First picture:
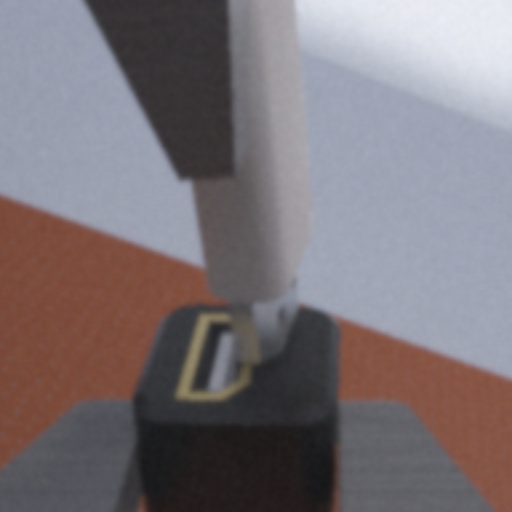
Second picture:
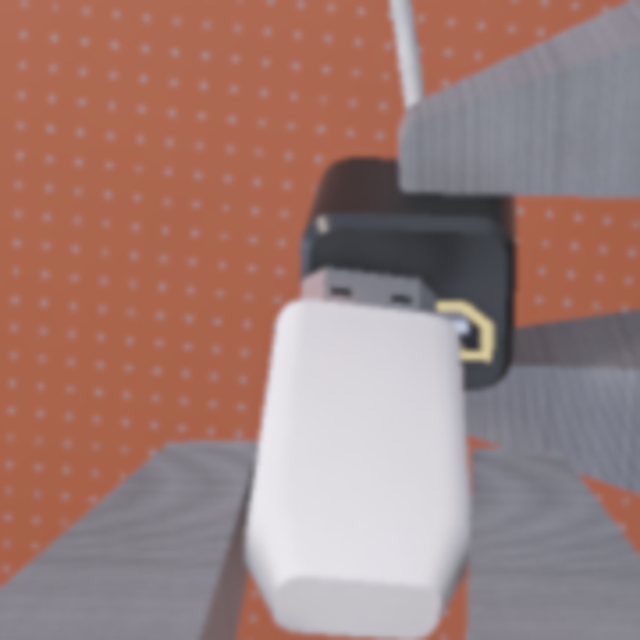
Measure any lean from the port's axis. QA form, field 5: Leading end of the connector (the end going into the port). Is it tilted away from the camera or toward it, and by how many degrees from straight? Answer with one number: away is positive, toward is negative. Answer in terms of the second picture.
-4°

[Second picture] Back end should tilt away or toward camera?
toward

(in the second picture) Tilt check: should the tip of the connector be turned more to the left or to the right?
right

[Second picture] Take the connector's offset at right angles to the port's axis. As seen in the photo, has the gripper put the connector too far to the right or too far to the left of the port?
It has put it too far to the left.

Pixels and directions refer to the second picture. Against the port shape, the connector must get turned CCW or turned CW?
CCW

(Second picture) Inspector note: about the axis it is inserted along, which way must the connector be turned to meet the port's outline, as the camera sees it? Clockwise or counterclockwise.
counterclockwise

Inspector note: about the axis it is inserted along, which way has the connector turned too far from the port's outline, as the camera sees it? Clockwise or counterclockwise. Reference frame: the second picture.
clockwise

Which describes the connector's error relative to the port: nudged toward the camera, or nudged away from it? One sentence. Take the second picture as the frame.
It's nudged toward the camera.

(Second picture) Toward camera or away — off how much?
4.5 mm toward the camera.
